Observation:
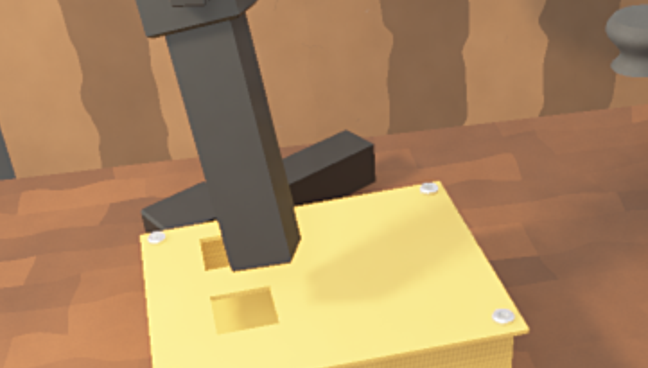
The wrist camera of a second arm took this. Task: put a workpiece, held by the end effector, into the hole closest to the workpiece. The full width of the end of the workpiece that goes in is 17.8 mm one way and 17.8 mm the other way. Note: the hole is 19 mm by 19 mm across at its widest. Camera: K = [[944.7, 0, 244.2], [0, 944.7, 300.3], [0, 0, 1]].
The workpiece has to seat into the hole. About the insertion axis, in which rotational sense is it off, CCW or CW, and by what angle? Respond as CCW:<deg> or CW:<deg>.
CW:18
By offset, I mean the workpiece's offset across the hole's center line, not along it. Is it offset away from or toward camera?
Toward
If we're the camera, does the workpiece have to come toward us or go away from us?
away from us
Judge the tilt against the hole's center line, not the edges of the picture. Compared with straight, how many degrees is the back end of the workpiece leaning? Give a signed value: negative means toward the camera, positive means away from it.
+15°
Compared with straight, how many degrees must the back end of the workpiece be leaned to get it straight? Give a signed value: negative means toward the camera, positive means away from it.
-15°
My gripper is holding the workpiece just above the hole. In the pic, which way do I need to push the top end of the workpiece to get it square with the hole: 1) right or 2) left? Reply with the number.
1
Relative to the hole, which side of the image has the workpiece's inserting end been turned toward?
Right
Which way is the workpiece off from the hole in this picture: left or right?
right
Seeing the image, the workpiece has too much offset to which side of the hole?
The right
